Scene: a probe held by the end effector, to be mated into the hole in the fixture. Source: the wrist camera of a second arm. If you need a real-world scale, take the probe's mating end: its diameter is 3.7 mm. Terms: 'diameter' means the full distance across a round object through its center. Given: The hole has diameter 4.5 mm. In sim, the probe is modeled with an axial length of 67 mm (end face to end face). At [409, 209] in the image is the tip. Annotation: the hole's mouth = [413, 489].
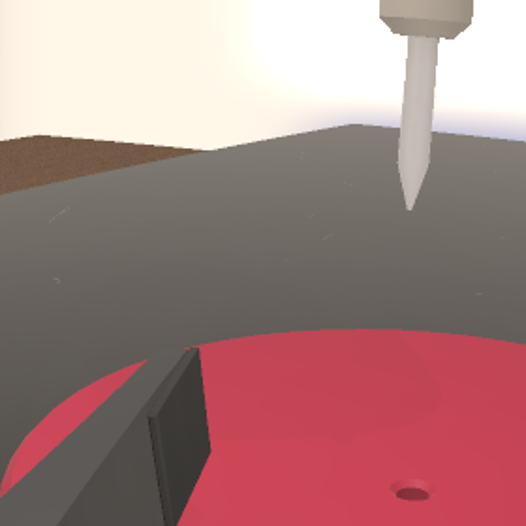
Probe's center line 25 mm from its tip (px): [426, 2]
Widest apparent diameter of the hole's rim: 33 px
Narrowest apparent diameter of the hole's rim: 16 px
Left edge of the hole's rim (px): [396, 488]
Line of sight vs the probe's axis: 80.1 deg
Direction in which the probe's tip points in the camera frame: [-0.09, 0.96, 0.26]
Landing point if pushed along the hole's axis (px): [394, 491]
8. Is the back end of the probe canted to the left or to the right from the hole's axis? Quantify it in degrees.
Right, 1.3 deg
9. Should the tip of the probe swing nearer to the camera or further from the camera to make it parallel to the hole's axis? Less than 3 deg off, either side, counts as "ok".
ok
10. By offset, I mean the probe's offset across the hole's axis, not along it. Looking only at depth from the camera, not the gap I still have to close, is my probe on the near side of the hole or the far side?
It's on the near side.
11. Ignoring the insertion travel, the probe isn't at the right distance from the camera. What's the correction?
Move it farther from the camera.
